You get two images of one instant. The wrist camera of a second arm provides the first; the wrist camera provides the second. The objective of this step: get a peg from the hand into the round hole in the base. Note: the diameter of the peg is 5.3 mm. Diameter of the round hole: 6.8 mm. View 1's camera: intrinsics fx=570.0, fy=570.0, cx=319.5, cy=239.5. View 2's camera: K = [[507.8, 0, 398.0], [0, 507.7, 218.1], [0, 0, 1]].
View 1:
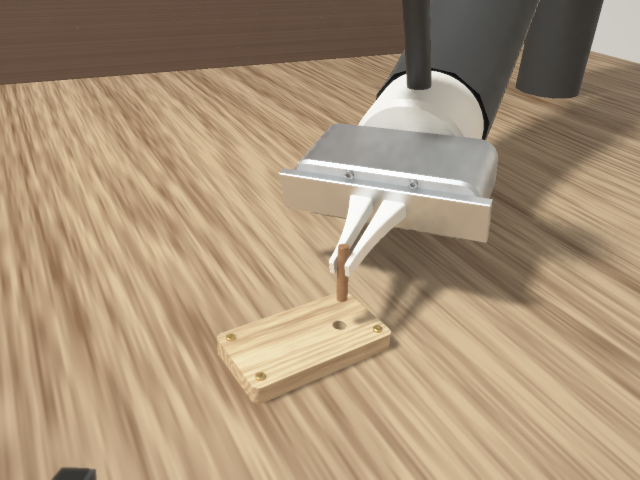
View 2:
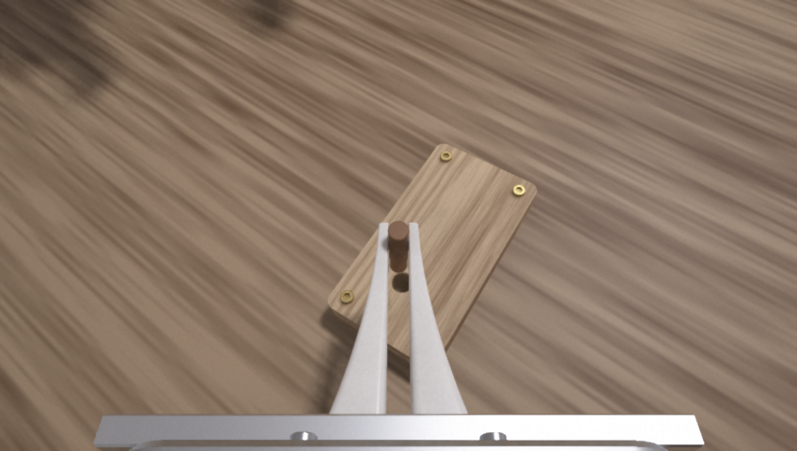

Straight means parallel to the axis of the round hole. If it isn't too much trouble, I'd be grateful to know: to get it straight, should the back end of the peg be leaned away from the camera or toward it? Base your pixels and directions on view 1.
Toward

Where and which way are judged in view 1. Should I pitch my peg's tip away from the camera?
Yes.

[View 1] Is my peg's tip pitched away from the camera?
No.

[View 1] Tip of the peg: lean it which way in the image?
Left
